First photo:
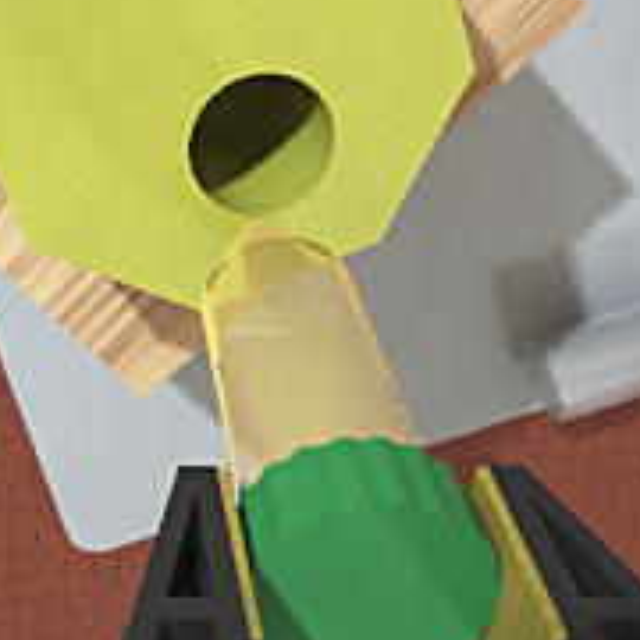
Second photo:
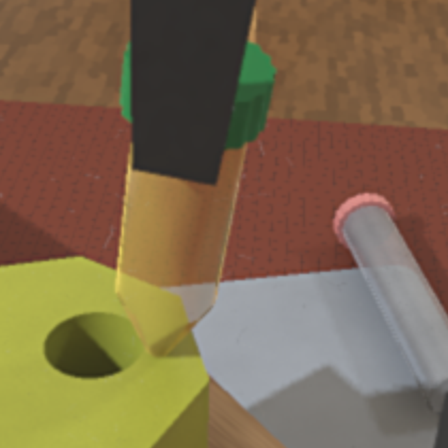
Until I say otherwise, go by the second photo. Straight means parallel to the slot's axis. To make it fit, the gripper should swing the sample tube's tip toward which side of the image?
Right
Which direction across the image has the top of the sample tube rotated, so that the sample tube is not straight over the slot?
Right
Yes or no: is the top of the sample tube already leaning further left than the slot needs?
no
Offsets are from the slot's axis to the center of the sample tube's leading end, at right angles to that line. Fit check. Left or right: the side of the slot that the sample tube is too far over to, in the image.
Right
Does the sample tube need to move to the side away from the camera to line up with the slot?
Yes
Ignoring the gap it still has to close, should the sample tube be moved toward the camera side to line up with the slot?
No
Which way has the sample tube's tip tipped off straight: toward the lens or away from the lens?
Away from the lens, by 7°.
